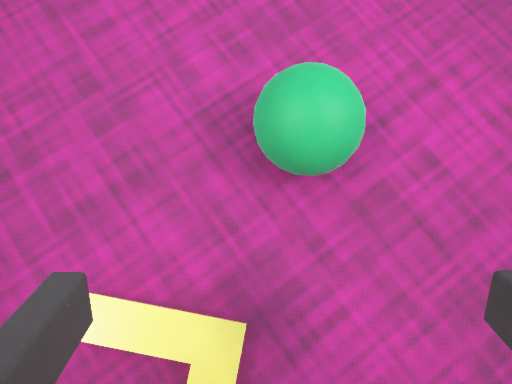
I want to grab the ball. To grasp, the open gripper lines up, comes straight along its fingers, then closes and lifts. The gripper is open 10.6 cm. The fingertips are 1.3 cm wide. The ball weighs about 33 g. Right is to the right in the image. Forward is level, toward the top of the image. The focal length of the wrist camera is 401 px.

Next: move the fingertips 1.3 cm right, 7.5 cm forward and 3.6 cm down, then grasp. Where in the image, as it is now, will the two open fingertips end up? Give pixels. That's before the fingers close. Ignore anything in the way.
[180, 109] and [439, 109]

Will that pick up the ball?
Yes.
